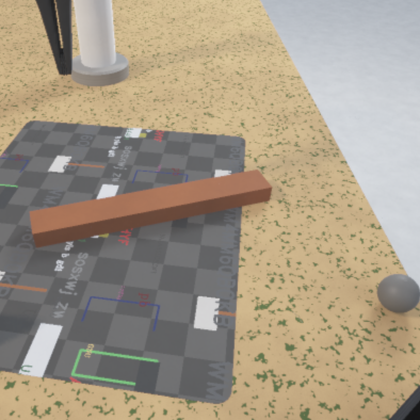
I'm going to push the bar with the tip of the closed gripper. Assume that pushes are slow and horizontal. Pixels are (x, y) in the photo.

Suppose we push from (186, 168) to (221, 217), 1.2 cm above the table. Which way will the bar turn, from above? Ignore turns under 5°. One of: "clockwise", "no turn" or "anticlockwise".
clockwise
